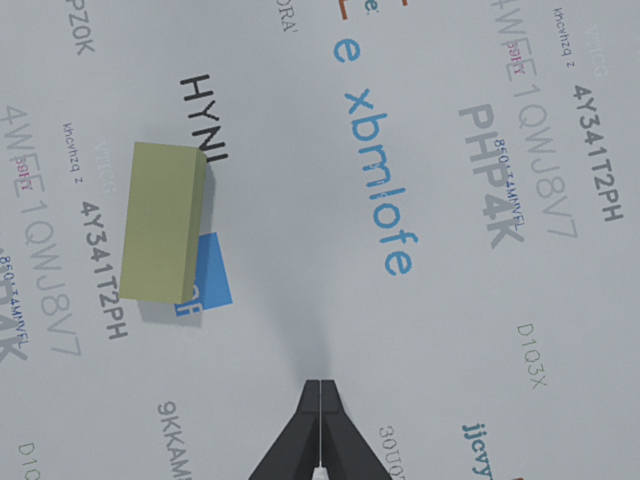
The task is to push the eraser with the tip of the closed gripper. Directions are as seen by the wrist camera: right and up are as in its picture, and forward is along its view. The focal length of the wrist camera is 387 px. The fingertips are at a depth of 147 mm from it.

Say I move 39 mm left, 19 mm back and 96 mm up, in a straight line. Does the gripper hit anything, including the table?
No.

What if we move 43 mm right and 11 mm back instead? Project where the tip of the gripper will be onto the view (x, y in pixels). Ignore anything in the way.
(442, 416)
